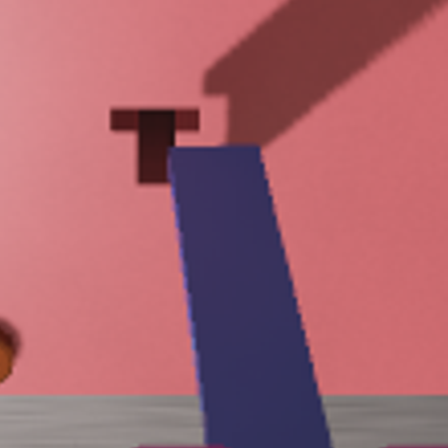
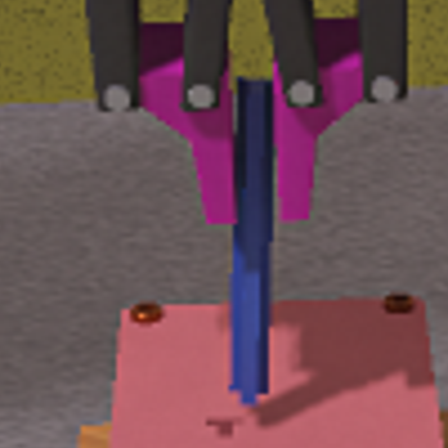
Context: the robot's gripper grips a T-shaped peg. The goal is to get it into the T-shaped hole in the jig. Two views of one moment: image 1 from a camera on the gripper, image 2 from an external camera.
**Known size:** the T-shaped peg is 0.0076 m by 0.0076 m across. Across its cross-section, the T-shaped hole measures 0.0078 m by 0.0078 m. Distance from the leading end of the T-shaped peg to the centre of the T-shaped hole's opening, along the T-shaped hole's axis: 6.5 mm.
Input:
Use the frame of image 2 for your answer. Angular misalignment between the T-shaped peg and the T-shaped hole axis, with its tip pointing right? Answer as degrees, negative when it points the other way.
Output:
-4

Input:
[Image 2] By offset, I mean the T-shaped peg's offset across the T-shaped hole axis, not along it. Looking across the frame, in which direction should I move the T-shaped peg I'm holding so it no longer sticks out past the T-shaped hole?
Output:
To the left.

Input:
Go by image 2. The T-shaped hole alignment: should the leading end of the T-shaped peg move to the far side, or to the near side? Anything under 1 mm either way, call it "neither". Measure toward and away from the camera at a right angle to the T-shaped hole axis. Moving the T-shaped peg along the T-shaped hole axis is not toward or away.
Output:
neither
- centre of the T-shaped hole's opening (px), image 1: (155, 147)
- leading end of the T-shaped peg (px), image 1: (213, 184)
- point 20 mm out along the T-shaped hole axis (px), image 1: (154, 277)
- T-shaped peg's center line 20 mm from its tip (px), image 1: (239, 328)
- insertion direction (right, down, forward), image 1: [0.00, -0.51, 0.86]
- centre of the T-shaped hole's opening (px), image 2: (225, 427)
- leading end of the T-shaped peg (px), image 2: (248, 396)
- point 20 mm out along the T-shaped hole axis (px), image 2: (220, 336)
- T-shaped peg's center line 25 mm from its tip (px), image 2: (251, 281)
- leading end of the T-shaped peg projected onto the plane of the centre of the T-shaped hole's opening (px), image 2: (250, 426)
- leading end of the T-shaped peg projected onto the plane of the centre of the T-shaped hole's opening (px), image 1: (210, 146)

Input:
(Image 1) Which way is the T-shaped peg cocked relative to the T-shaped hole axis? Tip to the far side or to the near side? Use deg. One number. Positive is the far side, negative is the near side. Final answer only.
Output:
0
